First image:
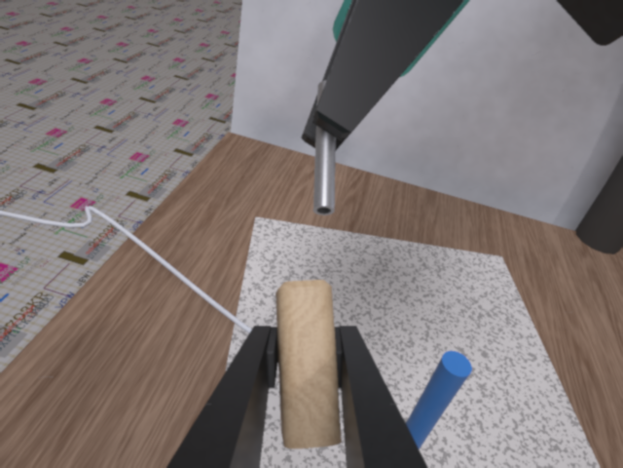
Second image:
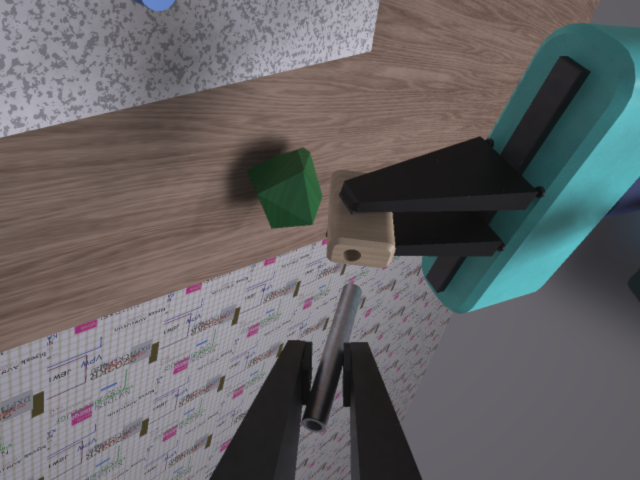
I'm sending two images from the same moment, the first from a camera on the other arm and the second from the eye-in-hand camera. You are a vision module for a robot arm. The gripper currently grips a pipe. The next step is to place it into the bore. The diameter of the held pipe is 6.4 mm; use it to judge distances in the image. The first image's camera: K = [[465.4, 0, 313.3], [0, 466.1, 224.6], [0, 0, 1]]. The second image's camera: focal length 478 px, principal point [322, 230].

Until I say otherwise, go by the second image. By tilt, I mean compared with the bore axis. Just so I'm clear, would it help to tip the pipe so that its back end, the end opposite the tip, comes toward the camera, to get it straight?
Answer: No
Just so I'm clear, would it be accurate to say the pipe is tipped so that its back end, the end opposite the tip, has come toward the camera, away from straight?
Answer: Yes
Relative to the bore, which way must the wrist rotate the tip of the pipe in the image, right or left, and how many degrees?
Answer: Left, 12 degrees
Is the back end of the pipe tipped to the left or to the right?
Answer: left
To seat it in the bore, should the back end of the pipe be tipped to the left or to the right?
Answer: right
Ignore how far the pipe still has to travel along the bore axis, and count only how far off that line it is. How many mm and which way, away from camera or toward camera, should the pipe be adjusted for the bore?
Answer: 8.1 mm away from the camera.
